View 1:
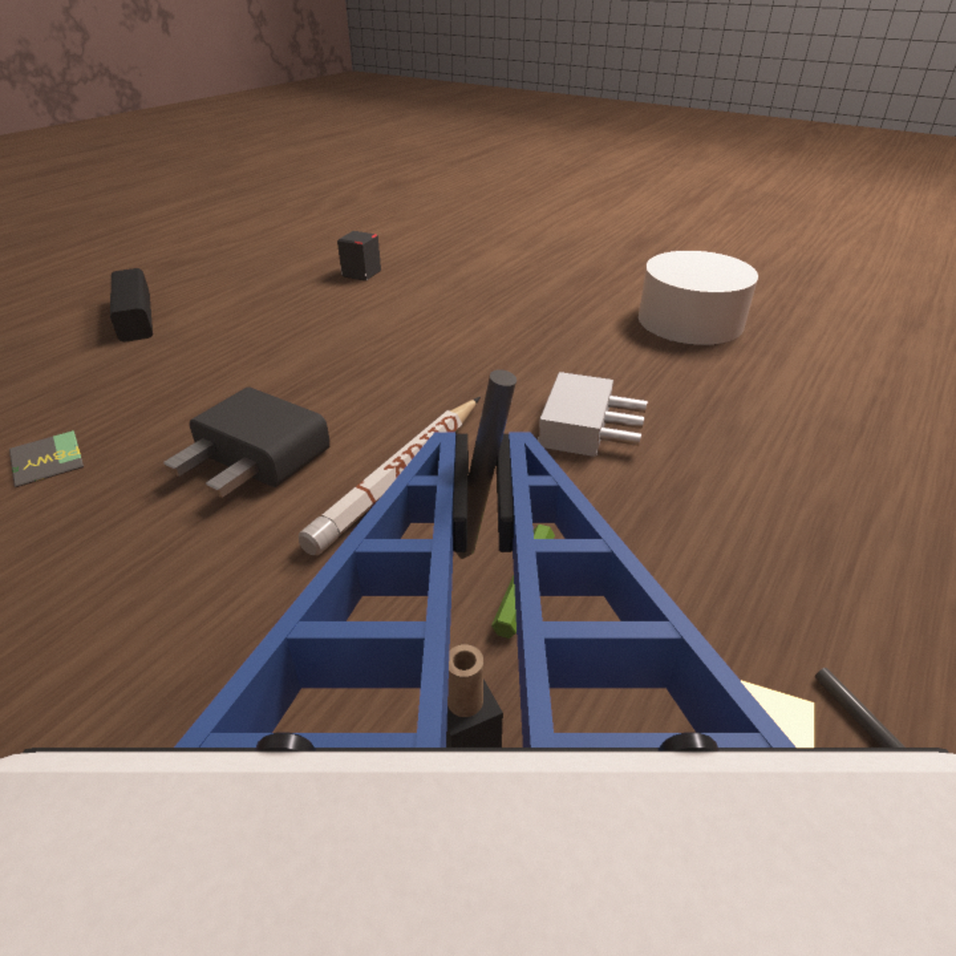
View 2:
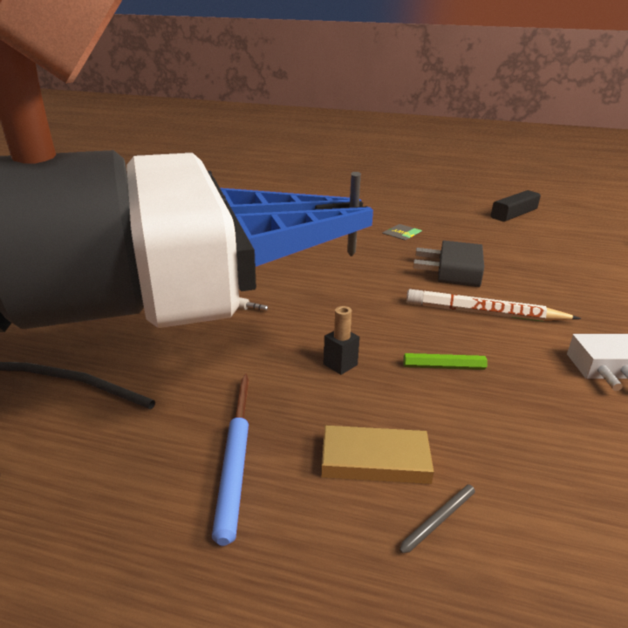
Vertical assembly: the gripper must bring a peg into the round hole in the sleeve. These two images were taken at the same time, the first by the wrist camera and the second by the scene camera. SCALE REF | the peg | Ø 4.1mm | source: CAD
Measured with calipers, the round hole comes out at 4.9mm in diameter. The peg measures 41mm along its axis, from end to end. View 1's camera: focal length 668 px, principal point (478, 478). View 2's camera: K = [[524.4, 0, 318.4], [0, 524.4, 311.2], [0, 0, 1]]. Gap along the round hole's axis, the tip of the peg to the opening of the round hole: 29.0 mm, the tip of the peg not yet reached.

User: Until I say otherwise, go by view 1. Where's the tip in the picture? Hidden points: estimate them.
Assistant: (462, 556)
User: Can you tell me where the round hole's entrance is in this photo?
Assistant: (464, 660)
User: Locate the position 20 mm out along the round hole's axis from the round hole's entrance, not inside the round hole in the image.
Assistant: (463, 598)
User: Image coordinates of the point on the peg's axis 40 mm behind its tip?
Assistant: (501, 384)
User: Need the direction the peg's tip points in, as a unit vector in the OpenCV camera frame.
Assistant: [-0.16, 0.73, 0.67]
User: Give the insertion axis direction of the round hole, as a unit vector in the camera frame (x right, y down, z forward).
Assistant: [0.00, 0.78, 0.62]
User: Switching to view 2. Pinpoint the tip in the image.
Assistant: (351, 255)
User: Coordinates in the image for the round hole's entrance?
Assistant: (343, 310)
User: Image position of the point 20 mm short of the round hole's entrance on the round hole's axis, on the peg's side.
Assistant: (345, 273)
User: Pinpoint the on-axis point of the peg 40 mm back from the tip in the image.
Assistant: (355, 176)
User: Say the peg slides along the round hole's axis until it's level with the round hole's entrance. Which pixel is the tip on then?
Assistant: (348, 309)
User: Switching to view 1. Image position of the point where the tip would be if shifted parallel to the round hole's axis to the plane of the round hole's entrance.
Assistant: (464, 650)
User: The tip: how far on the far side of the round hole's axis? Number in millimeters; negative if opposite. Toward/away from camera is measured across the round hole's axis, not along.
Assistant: 2.5
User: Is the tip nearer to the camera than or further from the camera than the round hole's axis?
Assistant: further
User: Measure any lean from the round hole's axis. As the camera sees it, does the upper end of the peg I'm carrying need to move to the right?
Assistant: No
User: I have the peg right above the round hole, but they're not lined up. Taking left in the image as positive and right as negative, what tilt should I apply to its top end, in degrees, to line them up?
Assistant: 9°
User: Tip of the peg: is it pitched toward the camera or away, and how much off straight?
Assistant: Away, 4°
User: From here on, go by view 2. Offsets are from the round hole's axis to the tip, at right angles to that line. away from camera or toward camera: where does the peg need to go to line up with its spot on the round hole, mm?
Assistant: toward camera, 1.0 mm
